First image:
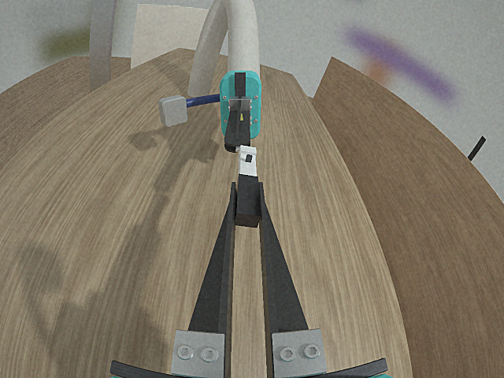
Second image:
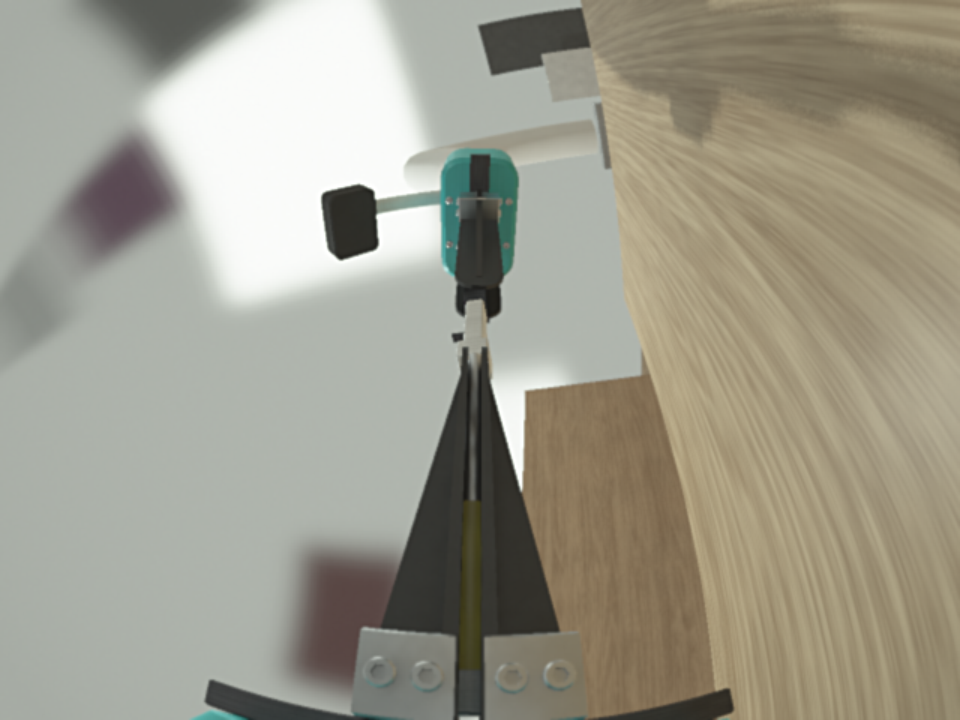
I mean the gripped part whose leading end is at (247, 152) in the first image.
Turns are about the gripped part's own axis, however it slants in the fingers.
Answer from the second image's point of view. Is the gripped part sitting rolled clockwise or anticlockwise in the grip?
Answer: Anticlockwise

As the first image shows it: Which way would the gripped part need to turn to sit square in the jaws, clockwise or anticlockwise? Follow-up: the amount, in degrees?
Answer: Anticlockwise, 11 degrees
